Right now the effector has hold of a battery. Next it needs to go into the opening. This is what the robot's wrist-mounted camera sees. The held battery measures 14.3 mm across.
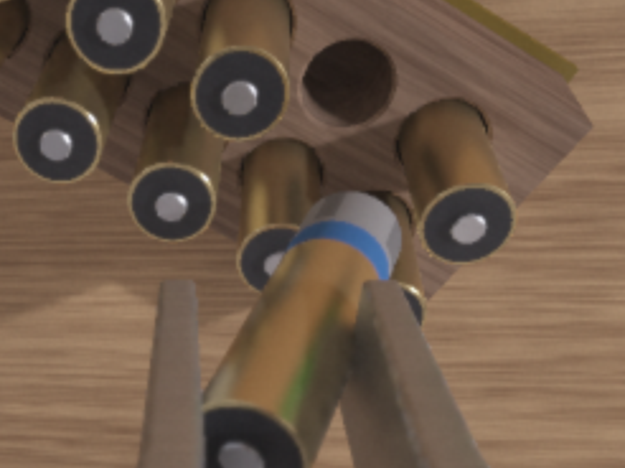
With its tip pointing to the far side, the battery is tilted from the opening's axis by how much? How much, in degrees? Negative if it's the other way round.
+5

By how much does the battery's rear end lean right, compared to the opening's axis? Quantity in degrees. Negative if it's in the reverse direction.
-15

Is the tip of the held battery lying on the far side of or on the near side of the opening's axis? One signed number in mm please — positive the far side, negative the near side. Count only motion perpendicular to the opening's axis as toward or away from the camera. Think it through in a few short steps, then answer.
Tip at [351, 236], opening at [346, 86]
Gap along the axis ≈ 40.5 mm
Pushed straight in, it lands at [339, 120]
Its miss has a component of 32.4 px to the far side
Scale that way ≈ 5.41 px/mm
Offset = 32.4 / 5.41 = 6.0 mm
Answer: +6.0

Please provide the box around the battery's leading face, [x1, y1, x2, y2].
[303, 190, 402, 278]

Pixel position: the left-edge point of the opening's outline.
[301, 95]

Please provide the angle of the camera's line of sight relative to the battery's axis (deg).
30°

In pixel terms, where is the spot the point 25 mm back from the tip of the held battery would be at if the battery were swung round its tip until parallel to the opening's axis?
[362, 338]
